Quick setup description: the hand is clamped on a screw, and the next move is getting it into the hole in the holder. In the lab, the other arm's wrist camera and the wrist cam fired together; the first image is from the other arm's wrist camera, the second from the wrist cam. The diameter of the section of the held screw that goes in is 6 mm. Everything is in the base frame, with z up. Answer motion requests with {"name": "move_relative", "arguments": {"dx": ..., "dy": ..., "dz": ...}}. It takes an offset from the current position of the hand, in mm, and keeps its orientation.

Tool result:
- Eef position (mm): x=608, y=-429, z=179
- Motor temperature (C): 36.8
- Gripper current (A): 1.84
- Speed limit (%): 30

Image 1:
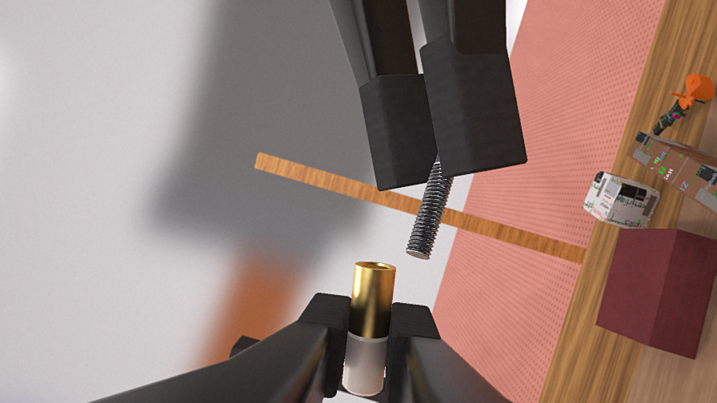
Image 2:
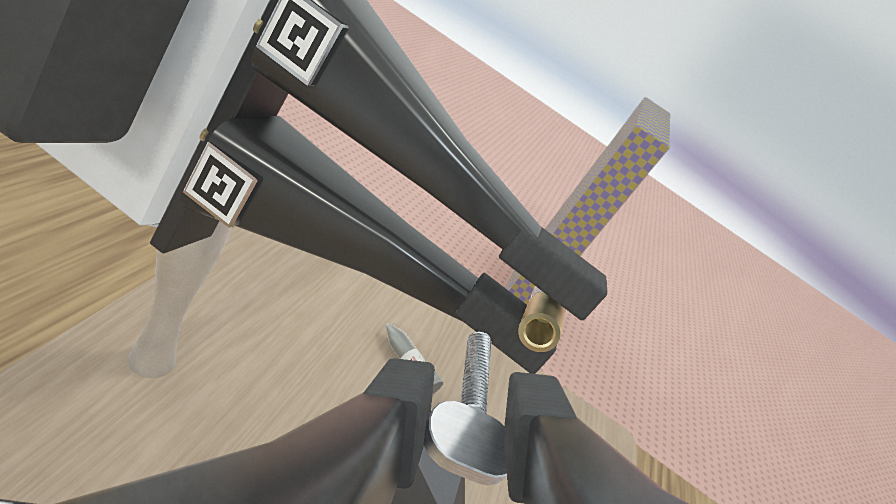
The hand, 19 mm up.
{"name": "move_relative", "arguments": {"dx": 0, "dy": 0, "dz": 19}}
